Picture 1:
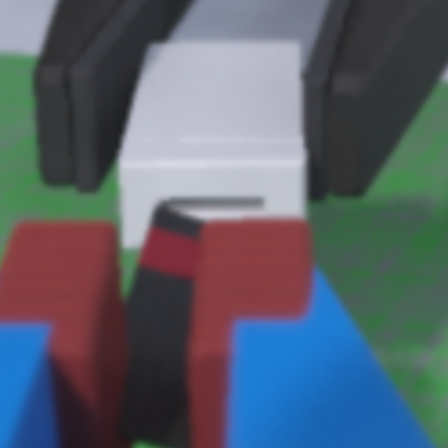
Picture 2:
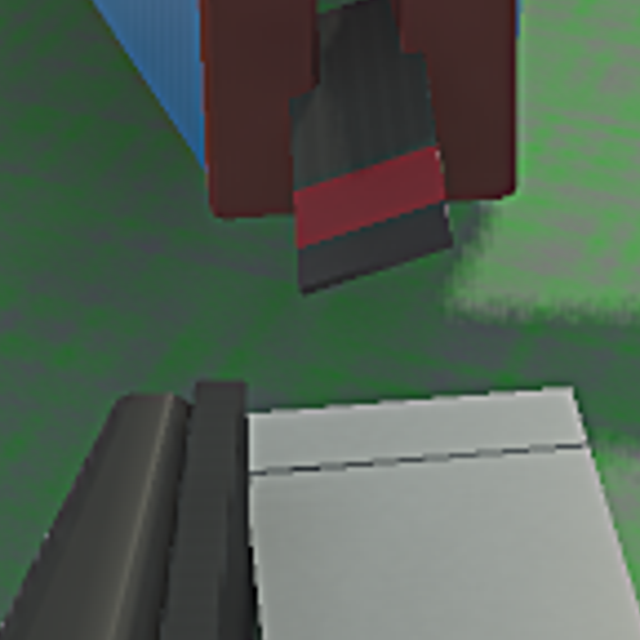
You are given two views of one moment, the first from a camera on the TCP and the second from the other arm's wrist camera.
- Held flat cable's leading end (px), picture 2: (376, 267)

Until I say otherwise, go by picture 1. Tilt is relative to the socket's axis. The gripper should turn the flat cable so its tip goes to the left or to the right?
So the tip goes to the left.

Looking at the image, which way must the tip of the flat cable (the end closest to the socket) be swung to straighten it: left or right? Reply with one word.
left
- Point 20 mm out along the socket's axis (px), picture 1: (203, 318)
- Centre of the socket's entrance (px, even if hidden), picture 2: (405, 470)
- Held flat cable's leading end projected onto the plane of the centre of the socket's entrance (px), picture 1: (211, 162)

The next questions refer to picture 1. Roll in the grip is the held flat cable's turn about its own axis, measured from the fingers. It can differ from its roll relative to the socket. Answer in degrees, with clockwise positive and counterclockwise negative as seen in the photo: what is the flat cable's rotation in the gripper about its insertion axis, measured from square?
+18°
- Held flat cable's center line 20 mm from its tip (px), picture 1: (176, 352)
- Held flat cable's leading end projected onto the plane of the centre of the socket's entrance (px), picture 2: (404, 397)
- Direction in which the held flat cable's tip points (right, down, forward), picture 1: [-0.07, -0.45, 0.89]
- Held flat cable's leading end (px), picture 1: (205, 222)
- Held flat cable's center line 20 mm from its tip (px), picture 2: (357, 88)

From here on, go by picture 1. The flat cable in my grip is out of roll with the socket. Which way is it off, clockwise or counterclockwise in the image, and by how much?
Clockwise, by 18°.

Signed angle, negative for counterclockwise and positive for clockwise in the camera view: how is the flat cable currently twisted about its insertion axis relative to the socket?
18°

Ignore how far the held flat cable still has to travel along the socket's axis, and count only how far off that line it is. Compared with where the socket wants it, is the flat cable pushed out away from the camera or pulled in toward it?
Pulled in
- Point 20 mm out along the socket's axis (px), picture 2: (361, 257)
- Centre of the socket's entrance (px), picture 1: (212, 206)
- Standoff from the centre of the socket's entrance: 12.0 mm

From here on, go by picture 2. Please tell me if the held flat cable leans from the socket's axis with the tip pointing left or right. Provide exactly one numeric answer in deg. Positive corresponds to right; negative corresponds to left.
-3

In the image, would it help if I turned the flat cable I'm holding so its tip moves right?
Yes
